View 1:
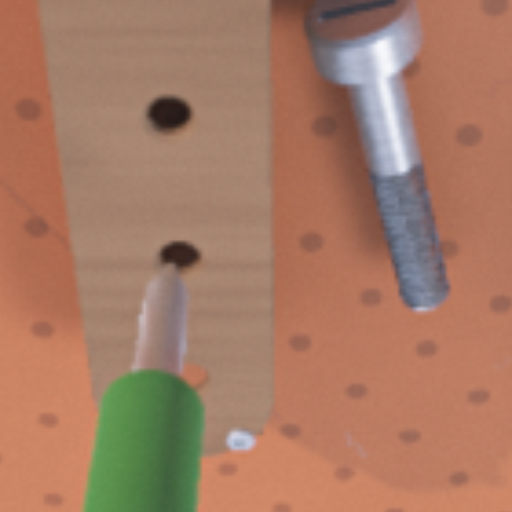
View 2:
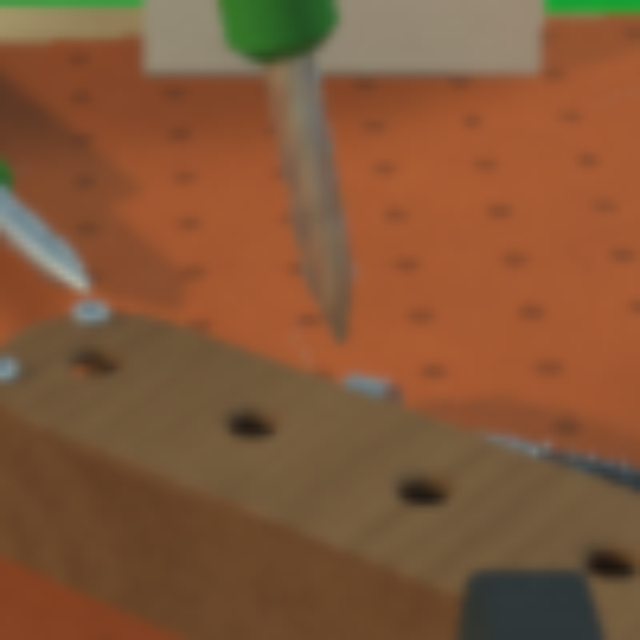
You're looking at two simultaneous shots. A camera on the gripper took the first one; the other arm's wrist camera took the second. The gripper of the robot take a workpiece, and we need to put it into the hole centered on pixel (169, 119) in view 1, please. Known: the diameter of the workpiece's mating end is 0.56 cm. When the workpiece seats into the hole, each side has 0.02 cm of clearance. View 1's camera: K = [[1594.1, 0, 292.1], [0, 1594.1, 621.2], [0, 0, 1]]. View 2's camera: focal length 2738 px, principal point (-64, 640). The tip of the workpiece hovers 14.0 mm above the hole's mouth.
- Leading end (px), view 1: (170, 265)
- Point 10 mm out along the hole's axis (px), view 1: (166, 168)
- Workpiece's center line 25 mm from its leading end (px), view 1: (158, 365)
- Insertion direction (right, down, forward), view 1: [-0.01, -0.80, 0.60]
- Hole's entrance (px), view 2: (253, 420)
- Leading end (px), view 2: (342, 345)
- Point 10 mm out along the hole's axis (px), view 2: (253, 344)
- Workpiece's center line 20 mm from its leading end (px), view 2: (309, 173)
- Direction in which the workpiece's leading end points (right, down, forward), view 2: [0.24, 0.86, 0.44]
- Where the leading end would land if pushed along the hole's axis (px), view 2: (339, 454)
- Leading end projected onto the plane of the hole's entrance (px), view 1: (174, 195)

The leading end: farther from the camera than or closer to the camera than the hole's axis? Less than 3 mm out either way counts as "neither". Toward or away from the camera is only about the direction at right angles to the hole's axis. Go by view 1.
Farther

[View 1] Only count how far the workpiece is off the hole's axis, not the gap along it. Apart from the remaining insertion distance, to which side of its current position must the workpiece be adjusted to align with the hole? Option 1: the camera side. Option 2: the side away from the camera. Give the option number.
1

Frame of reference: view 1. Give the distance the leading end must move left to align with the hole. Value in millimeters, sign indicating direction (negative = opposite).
1.1

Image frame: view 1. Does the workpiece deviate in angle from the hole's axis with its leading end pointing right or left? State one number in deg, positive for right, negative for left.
2

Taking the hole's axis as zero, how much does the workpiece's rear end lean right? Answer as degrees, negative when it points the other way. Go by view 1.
-2

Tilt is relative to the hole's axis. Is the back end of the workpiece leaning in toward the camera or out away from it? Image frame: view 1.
toward

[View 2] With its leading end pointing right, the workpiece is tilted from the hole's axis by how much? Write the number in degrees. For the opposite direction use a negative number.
11
